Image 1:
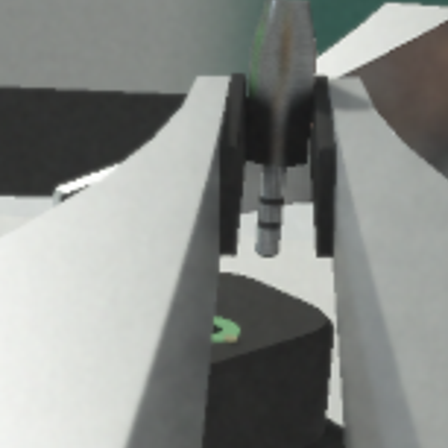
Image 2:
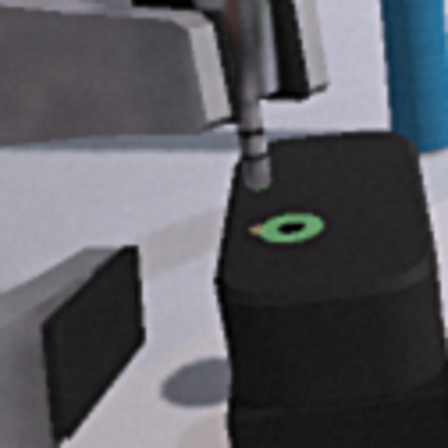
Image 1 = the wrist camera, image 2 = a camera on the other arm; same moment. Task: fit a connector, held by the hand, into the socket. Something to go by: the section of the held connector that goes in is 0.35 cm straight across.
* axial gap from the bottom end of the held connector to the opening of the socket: 10.3 mm
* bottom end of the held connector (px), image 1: [266, 255]
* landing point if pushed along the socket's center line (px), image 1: [261, 323]
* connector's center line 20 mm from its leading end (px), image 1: [278, 117]
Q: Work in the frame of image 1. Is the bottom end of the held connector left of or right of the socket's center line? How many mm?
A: 7.5 mm right
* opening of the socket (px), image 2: [291, 228]
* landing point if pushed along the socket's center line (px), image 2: [270, 253]
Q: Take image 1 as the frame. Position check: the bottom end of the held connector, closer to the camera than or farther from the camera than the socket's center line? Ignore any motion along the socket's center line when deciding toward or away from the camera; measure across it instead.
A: farther
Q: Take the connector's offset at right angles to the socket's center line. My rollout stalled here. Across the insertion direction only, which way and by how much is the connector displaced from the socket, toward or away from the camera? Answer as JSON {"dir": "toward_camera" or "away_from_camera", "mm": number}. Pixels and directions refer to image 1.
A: {"dir": "away_from_camera", "mm": 3.3}
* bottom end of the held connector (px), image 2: [258, 185]
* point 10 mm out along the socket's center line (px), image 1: [212, 261]
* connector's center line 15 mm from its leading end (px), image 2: [243, 80]
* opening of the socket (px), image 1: [207, 328]
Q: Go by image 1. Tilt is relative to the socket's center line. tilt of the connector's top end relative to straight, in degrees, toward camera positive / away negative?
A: -2°
